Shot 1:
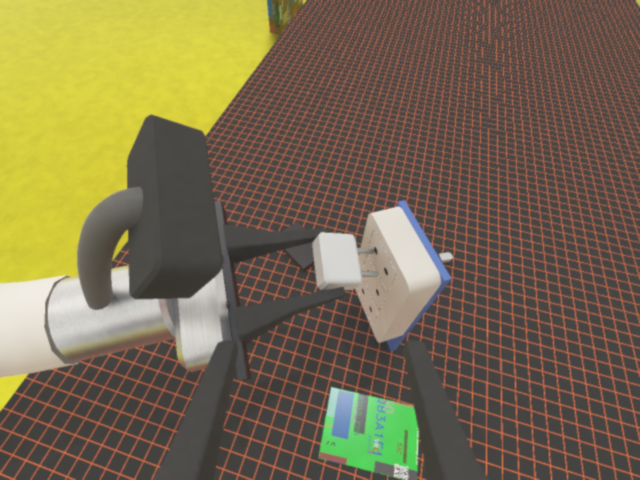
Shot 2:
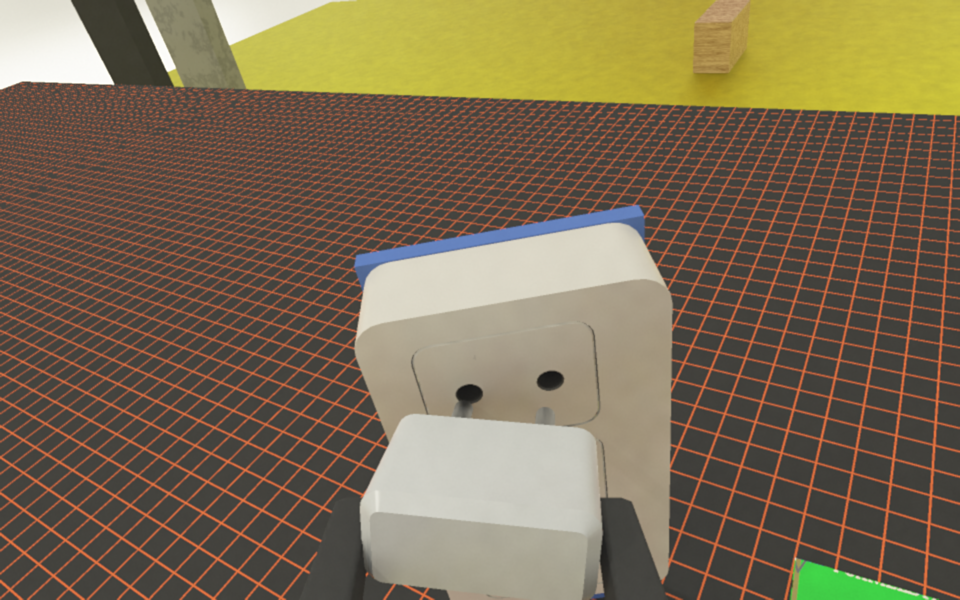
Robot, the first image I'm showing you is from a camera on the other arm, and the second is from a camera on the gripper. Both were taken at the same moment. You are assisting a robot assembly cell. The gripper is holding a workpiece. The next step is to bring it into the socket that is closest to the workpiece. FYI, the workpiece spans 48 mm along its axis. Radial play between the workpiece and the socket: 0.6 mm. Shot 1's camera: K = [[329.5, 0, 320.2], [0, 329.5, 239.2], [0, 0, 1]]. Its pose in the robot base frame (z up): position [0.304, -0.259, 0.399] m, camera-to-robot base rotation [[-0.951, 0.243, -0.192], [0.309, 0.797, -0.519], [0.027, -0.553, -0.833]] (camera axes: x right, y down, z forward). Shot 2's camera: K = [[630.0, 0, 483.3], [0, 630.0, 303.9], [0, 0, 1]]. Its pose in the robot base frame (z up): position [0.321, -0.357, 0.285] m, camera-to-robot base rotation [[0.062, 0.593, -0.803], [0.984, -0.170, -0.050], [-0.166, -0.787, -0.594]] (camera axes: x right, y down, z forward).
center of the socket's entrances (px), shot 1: (380, 260)
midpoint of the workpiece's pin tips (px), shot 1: (375, 262)
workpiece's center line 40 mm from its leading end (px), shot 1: (328, 261)
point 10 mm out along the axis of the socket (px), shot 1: (368, 264)
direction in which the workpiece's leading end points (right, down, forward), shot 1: [0.93, 0.05, 0.36]
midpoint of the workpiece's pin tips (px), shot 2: (504, 410)
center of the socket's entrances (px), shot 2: (509, 387)
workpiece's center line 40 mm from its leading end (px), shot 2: (482, 525)
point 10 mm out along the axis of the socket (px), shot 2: (514, 419)
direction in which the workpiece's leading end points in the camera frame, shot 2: [0.13, -0.34, 0.93]
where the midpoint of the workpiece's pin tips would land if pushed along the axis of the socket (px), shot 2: (503, 403)
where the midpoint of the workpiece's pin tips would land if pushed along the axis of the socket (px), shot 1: (378, 261)
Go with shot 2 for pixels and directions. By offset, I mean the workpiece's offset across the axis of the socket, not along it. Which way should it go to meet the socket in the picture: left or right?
Right
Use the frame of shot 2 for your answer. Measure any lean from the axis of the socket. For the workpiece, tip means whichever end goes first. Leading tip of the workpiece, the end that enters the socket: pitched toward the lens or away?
Away
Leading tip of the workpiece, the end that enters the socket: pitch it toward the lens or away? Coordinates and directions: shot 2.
Toward the lens
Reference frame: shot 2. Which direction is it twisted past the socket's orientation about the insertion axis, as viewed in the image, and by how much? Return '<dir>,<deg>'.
clockwise,10
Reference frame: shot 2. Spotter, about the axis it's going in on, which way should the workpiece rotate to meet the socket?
Counterclockwise
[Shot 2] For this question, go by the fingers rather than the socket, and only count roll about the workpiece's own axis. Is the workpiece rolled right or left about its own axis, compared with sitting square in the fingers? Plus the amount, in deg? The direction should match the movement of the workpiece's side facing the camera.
right, 1°
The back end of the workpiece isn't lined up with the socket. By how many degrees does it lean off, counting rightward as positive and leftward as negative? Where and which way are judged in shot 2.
-9°
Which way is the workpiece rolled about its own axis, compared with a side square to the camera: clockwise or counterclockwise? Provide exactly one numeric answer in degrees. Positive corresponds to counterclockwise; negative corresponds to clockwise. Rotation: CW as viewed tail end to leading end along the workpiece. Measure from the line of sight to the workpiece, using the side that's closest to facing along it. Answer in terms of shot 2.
+8
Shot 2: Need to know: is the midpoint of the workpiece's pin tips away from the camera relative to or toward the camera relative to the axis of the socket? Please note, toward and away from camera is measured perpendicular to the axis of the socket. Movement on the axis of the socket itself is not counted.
away
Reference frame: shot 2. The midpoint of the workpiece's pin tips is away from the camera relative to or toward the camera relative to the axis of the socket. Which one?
away
